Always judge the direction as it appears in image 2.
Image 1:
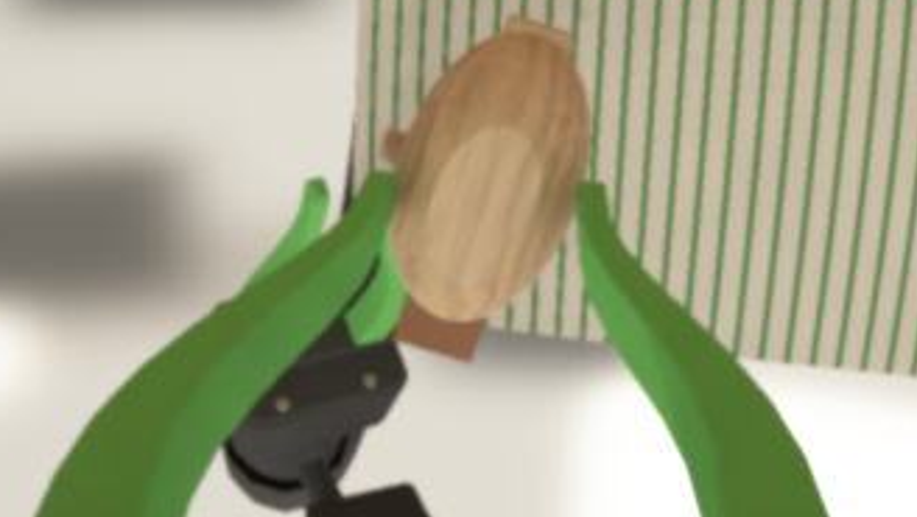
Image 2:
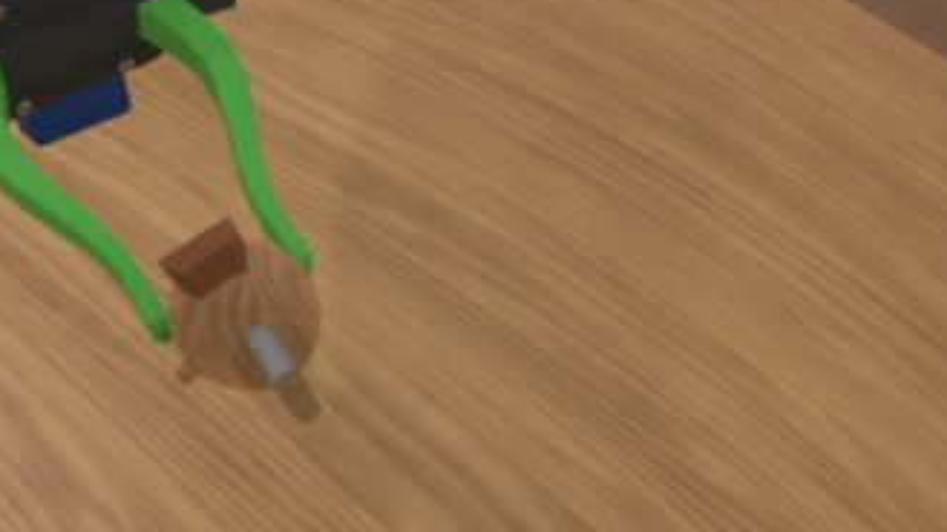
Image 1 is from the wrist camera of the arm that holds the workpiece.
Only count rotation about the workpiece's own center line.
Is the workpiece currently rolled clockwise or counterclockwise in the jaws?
counterclockwise
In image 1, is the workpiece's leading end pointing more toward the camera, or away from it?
away
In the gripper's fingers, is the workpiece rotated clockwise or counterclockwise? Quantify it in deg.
16° counterclockwise
